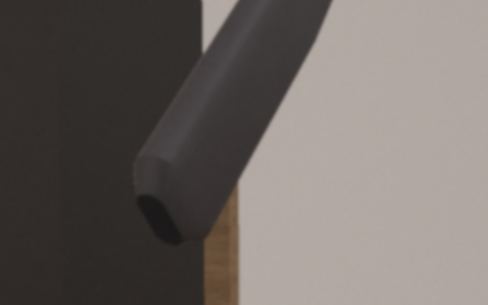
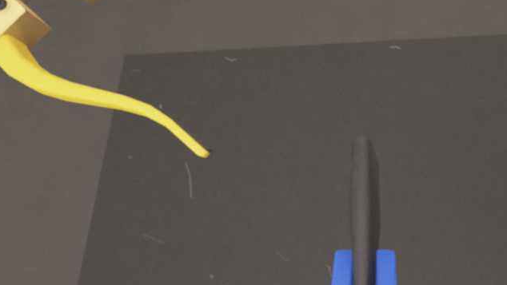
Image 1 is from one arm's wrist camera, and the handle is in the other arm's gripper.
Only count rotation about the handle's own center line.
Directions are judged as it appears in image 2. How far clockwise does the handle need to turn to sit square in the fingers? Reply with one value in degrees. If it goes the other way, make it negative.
+15

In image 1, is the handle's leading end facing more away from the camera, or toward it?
Toward

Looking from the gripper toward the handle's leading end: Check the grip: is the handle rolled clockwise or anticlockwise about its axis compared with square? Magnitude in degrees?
15 degrees anticlockwise
